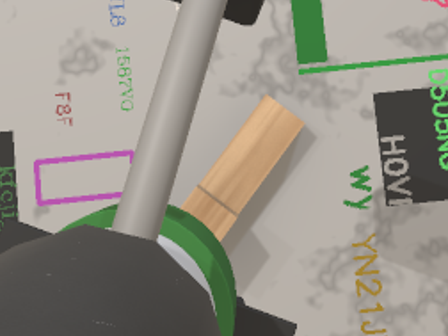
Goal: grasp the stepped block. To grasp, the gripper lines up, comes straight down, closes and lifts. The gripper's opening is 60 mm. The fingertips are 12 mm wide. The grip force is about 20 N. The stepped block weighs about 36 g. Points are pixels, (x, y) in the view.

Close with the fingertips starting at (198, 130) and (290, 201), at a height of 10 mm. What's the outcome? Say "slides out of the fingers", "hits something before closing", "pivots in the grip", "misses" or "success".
success
